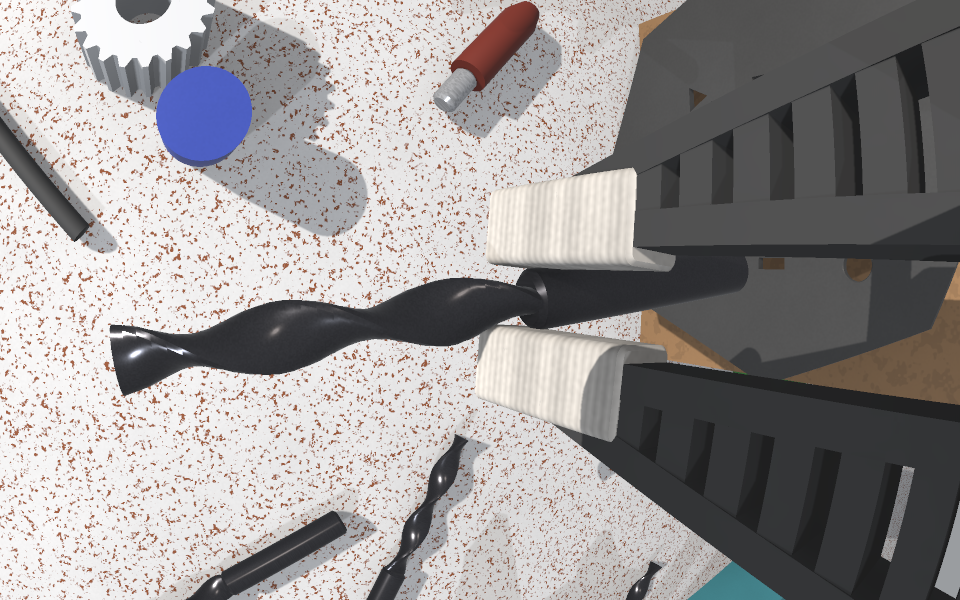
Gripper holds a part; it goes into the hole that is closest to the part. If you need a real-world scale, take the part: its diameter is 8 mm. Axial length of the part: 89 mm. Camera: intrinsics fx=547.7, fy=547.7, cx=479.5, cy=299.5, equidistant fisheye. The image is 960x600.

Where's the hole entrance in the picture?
(857, 265)

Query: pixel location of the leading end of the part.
(733, 268)

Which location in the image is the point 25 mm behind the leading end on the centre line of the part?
(619, 286)

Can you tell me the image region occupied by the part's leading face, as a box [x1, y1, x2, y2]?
[719, 250, 747, 287]

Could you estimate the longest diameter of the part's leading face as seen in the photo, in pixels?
38

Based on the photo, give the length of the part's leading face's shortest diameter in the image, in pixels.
28

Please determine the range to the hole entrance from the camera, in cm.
15.3 cm

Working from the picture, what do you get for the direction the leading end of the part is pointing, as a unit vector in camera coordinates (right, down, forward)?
[0.91, -0.13, 0.40]

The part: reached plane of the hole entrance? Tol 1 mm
No

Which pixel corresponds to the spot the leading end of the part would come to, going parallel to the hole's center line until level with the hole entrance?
(856, 279)

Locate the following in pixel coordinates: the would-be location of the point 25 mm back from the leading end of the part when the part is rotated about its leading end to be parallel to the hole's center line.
(634, 261)

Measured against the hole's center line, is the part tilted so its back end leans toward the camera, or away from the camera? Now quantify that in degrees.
7 degrees away

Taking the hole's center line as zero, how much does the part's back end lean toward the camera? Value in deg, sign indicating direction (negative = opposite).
-7

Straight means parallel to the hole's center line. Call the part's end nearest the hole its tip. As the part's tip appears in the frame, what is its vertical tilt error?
Tip tilted up
